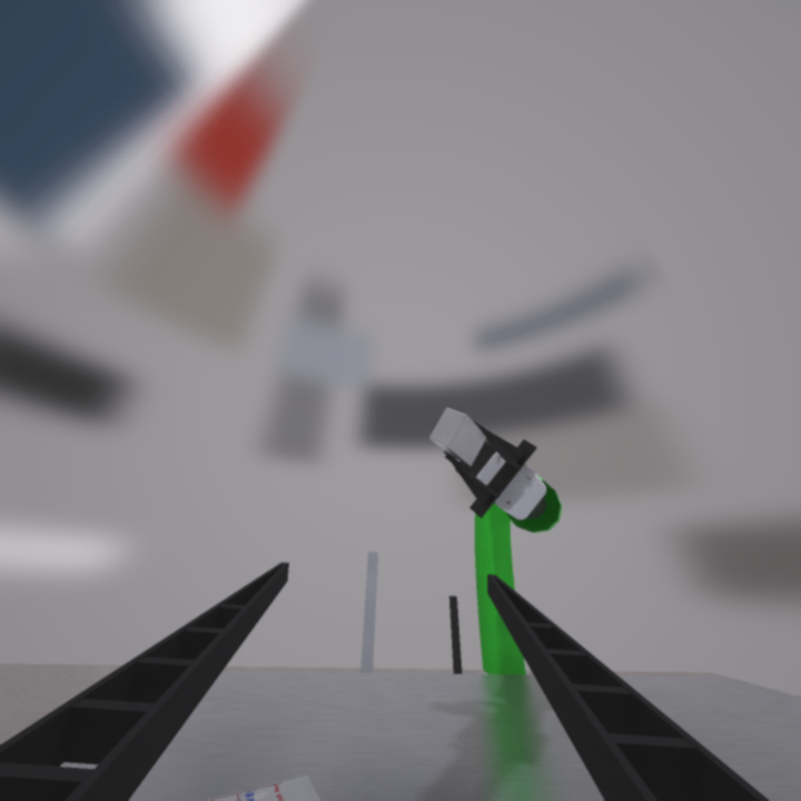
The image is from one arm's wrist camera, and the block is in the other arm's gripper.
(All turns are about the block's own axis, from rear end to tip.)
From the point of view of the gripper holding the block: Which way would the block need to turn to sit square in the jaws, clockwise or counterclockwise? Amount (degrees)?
Counterclockwise, 10 degrees

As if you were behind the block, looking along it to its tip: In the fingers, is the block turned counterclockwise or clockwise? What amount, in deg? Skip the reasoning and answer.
Clockwise, 10 degrees
